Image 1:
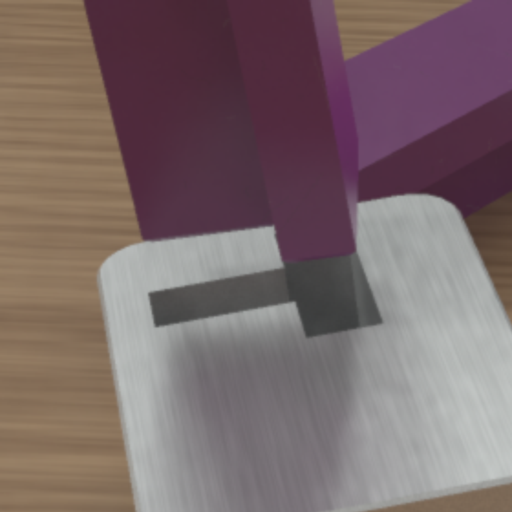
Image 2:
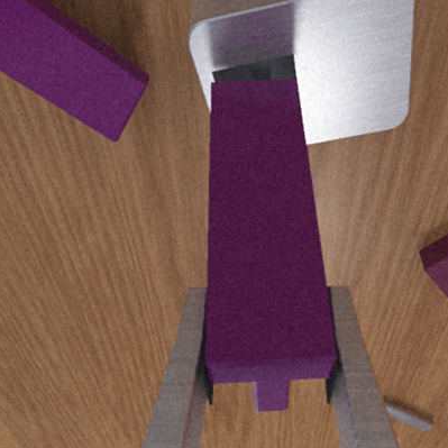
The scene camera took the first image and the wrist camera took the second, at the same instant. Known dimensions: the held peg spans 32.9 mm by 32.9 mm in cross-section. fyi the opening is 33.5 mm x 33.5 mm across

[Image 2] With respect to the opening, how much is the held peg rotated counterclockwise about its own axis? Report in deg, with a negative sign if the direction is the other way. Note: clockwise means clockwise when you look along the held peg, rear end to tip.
-11

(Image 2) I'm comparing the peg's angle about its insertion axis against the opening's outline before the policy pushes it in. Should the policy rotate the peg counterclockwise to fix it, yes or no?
Yes.

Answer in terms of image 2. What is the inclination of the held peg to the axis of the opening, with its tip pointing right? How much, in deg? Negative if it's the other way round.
-2

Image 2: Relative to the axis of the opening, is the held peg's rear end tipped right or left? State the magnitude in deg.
2° right

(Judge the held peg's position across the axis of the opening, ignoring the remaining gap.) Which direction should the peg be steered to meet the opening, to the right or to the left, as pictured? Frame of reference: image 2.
It should be steered to the right.

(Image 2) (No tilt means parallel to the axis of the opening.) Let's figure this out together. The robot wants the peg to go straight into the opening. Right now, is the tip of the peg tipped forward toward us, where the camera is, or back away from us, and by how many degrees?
Forward toward us, 3 degrees.

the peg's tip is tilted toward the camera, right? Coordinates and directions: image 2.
yes
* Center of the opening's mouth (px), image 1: [258, 290]
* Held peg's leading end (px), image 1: [252, 215]
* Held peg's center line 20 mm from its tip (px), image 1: [227, 99]
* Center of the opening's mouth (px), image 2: [260, 102]
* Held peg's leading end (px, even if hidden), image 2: [255, 117]
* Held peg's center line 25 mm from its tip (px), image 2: [257, 158]
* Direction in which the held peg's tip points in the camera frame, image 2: [-0.05, -0.86, 0.51]
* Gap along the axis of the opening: 11.9 mm
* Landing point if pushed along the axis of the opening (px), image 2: [255, 101]
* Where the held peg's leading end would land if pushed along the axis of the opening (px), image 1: [262, 282]

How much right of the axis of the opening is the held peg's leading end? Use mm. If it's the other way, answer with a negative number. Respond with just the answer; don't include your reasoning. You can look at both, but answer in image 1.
+0.9
